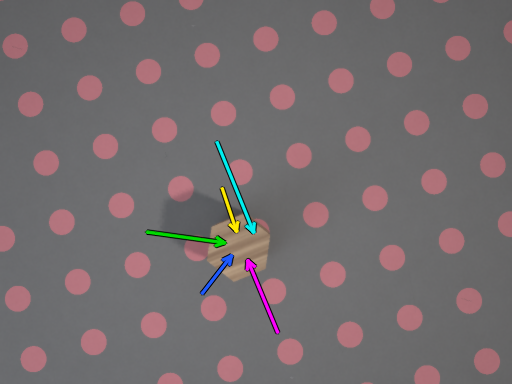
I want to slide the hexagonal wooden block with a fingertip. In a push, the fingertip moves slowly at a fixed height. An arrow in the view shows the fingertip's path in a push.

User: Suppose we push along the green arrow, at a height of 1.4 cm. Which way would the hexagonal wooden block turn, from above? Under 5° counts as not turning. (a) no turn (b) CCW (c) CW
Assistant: a
